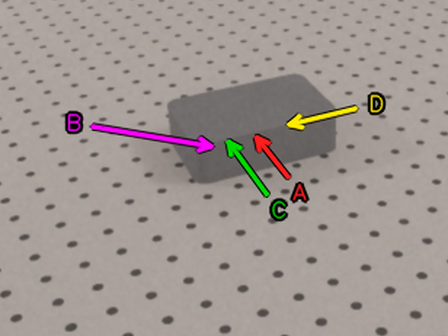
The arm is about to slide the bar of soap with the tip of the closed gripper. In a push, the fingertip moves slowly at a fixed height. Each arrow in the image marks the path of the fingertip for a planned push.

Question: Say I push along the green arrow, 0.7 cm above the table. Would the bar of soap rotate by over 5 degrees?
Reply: Yes.

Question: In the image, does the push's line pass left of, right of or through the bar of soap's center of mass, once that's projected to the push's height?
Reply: Left of it

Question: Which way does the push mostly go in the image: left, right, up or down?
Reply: up

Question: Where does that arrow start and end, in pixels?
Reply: From [266, 194] to [228, 142]
